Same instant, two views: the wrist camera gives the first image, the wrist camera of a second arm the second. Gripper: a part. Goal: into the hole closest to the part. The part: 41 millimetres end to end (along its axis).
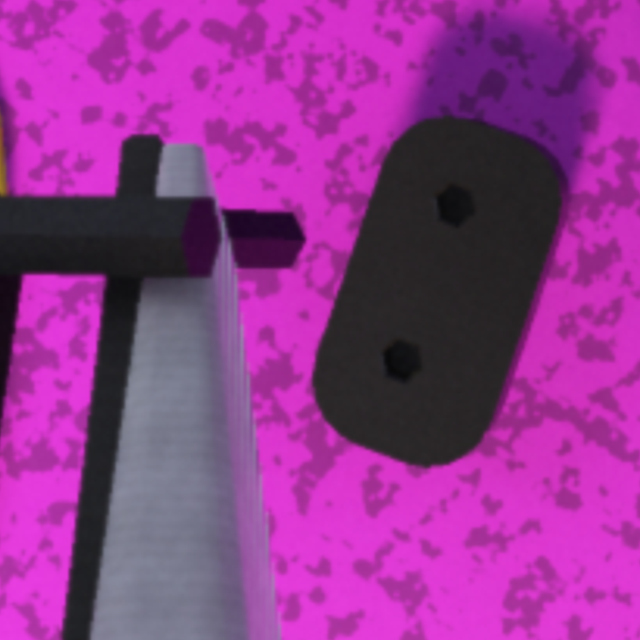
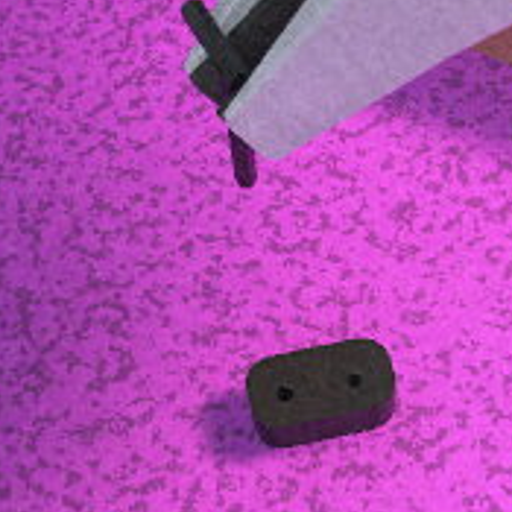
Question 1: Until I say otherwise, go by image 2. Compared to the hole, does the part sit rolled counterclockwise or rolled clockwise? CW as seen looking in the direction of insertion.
counterclockwise
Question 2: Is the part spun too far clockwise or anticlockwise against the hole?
anticlockwise
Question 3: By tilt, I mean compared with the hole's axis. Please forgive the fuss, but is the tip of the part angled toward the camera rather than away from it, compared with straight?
No
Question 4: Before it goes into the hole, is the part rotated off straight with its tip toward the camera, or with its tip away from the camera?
It's rotated with its tip away from the camera.
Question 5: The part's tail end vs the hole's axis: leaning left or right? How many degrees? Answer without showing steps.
1° right
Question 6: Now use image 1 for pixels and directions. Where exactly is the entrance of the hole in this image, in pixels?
[454, 204]
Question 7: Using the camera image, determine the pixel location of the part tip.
[279, 239]
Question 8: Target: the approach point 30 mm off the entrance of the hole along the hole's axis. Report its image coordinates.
[412, 214]
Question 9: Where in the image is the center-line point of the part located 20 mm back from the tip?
[139, 237]
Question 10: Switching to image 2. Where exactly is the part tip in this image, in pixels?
[246, 180]
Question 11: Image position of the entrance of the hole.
[284, 393]
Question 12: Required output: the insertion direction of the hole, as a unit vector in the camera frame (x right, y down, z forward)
[0.00, 0.42, 0.91]
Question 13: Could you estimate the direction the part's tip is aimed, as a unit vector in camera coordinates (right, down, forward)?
[-0.06, 0.23, 0.97]
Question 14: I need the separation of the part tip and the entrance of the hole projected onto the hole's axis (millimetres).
89
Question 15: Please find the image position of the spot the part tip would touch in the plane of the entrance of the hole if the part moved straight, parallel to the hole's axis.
[282, 393]
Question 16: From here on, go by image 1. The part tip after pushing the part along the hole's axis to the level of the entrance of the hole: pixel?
[456, 198]
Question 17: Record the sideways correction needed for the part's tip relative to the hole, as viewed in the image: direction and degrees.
Left, 11°
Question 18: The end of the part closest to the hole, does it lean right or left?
It leans right.
